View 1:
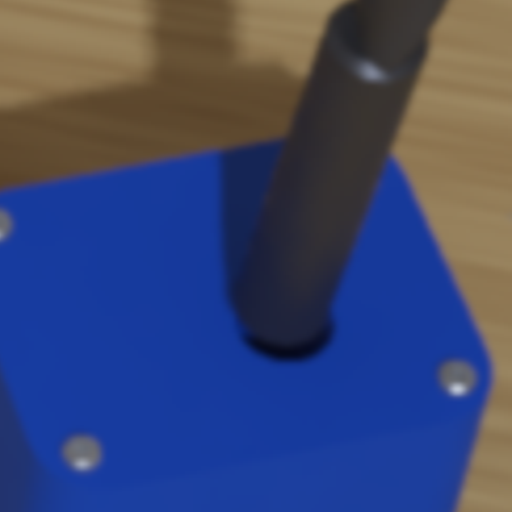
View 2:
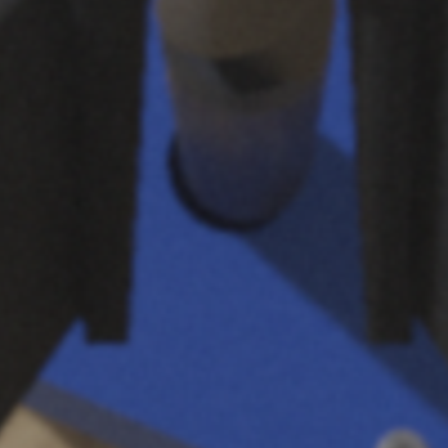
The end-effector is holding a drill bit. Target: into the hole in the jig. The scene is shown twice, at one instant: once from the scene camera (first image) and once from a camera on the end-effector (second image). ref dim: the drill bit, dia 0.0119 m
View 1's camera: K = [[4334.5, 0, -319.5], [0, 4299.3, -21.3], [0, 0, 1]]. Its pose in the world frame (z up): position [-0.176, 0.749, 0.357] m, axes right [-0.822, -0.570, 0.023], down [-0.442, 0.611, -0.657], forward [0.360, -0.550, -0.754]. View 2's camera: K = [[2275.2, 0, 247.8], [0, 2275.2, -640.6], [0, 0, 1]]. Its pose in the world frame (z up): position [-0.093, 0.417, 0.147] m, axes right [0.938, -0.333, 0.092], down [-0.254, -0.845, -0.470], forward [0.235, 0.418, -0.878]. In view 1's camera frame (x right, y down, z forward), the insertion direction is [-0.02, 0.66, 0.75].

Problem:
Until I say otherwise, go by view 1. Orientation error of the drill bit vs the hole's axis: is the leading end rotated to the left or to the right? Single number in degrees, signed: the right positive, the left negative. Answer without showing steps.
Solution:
-5
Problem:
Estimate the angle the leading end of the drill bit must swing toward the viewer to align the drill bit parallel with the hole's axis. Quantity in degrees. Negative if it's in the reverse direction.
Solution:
3
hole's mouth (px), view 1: [284, 322]
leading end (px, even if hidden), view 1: [278, 308]
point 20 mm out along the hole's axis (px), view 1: [306, 222]
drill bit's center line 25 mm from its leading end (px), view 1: [320, 194]
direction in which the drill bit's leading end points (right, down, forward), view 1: [-0.09, 0.60, 0.79]
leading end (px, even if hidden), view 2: [247, 151]
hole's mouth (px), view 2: [234, 162]
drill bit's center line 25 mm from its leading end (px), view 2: [247, 103]
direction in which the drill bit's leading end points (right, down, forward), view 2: [0.00, 0.46, 0.89]
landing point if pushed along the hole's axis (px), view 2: [245, 155]
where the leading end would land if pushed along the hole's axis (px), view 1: [275, 319]
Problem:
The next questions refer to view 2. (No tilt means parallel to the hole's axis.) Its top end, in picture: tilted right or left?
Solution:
left
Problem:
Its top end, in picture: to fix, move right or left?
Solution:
right
